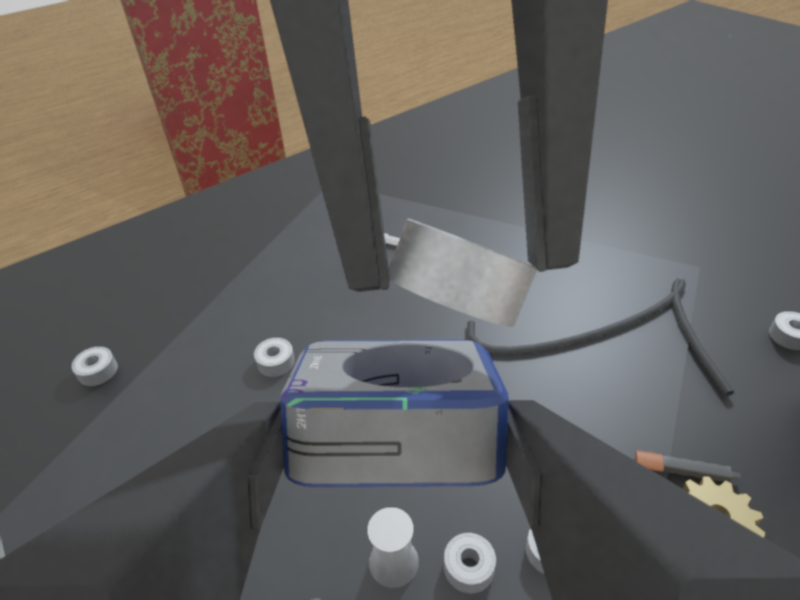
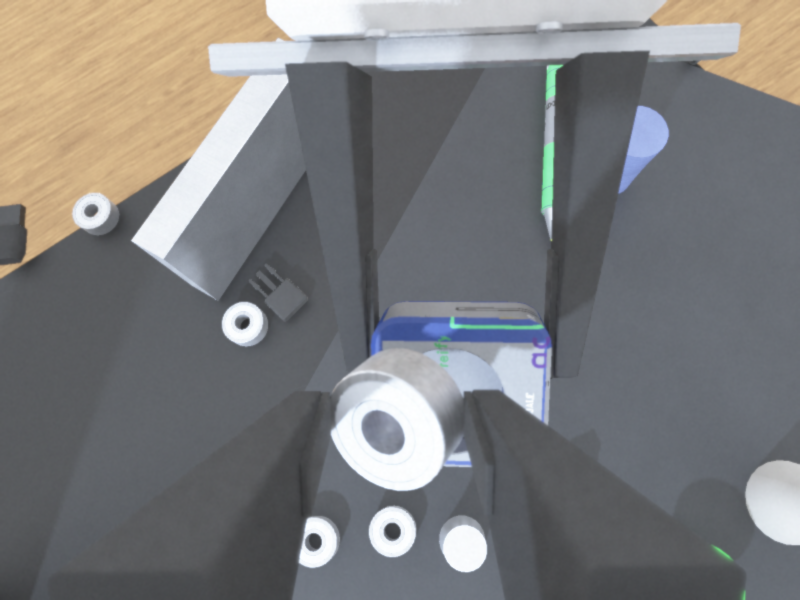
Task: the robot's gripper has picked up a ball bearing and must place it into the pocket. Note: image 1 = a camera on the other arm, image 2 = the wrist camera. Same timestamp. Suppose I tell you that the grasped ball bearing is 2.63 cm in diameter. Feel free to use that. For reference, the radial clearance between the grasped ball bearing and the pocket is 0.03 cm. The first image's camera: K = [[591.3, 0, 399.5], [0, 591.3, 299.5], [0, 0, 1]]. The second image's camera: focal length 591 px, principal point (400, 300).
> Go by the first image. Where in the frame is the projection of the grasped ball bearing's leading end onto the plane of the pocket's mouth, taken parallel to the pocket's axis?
(448, 371)
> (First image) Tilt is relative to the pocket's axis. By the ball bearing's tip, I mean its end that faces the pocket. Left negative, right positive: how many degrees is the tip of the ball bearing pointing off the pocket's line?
-21°
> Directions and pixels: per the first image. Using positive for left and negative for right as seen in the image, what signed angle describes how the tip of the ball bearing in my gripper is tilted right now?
21°
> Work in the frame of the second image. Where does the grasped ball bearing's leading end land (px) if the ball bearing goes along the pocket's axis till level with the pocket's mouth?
(414, 380)
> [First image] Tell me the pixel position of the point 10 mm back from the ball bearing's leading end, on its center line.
(469, 251)
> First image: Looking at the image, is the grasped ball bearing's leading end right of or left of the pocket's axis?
Right
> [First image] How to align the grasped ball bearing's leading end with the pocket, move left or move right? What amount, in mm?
8 mm left
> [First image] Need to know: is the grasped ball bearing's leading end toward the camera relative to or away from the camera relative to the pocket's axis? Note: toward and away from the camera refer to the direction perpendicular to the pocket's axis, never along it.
Toward
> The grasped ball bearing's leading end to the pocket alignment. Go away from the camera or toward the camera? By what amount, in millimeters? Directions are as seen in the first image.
5 mm away
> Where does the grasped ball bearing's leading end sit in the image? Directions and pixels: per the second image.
(408, 405)
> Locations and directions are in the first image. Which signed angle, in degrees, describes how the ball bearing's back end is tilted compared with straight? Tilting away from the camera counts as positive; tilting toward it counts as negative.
+7°
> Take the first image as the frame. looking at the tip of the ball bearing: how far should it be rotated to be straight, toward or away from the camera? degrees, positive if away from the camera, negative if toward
+7°
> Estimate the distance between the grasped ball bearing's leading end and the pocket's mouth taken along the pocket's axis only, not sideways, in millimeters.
15
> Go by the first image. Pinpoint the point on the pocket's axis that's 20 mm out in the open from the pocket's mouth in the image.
(407, 267)
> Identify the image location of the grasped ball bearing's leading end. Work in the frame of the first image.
(449, 300)
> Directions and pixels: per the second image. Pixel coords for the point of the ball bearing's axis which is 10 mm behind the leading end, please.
(386, 428)
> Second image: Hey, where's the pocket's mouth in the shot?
(448, 402)
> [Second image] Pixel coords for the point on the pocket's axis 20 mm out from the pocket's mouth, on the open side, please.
(445, 442)
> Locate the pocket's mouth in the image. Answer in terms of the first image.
(407, 362)
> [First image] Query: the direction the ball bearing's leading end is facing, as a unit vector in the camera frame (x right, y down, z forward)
[-0.36, 0.93, 0.12]
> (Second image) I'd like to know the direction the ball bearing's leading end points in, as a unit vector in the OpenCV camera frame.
[0.45, -0.31, 0.84]
